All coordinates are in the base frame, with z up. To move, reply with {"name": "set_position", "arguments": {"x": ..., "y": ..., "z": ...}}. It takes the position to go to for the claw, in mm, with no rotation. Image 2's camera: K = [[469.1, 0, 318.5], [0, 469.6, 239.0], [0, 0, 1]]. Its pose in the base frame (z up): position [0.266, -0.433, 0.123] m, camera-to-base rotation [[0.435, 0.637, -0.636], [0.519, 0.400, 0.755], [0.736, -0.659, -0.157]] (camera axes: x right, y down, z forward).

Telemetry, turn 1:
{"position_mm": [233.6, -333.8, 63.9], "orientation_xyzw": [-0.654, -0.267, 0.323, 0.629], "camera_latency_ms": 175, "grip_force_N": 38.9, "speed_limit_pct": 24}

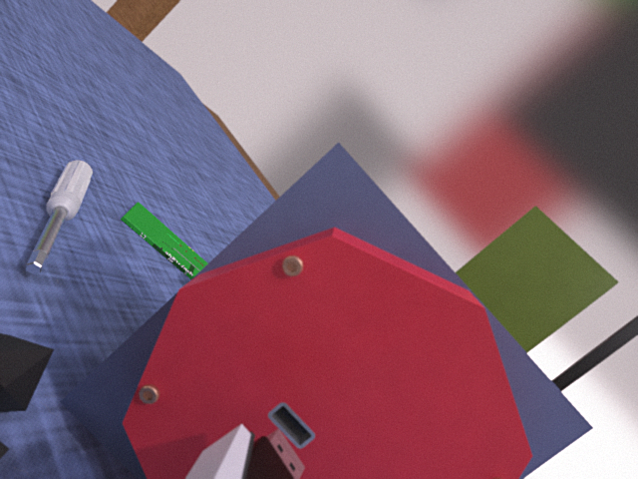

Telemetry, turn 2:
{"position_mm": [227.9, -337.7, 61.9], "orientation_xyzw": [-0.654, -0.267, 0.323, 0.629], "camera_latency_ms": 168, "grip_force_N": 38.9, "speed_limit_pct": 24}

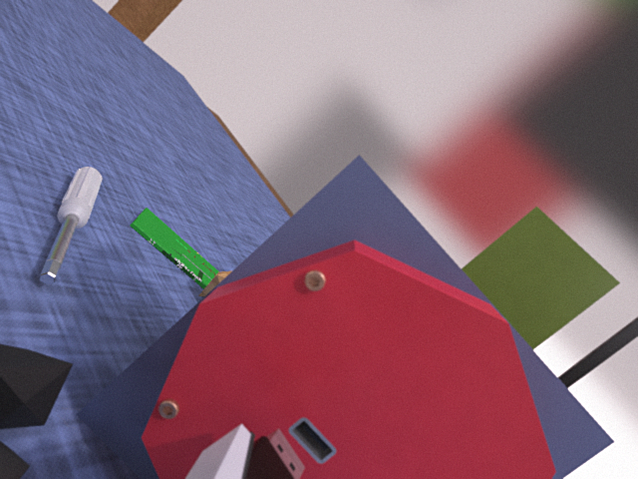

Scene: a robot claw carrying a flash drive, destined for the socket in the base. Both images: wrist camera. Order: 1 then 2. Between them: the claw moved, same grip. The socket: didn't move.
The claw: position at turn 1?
[233.6, -333.8, 63.9]
